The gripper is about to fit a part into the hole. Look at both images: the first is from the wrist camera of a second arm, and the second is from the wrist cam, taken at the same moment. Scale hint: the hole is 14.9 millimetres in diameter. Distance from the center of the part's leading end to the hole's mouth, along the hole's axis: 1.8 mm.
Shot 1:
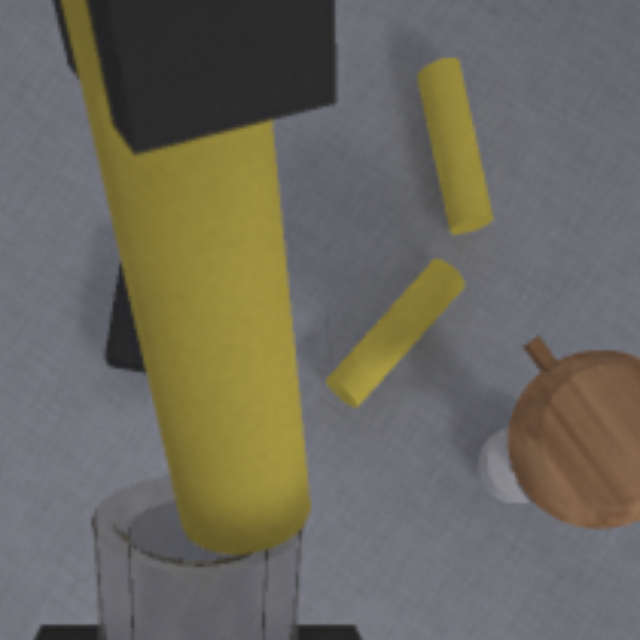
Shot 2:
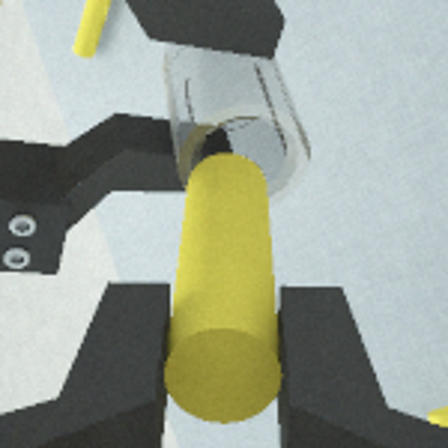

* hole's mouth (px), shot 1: (198, 517)
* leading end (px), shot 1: (245, 510)
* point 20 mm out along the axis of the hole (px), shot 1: (198, 328)
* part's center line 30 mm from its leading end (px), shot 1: (197, 220)
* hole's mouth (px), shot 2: (244, 162)
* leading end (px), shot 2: (227, 190)
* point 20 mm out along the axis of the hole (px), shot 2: (266, 239)
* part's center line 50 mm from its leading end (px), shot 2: (222, 374)
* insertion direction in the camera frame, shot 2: [-0.13, -0.61, 0.78]
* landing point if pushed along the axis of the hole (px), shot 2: (225, 183)
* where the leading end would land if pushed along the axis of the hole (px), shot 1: (244, 526)
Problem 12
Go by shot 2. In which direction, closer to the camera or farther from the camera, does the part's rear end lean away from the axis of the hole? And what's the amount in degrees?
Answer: closer, 13.7°
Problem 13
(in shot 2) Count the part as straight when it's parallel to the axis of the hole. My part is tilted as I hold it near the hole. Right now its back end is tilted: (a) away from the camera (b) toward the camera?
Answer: b
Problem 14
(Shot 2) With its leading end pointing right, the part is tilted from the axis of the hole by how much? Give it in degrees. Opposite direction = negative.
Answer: 5.8
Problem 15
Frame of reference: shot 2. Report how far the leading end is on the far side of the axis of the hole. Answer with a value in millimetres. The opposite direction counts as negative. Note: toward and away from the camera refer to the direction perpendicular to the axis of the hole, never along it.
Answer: 3
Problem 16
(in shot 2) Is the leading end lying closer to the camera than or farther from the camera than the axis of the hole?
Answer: farther
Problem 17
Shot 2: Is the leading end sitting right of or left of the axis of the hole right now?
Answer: left
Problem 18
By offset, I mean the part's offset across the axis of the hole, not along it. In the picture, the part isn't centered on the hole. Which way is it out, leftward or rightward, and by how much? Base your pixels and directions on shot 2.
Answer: Leftward, 4 mm
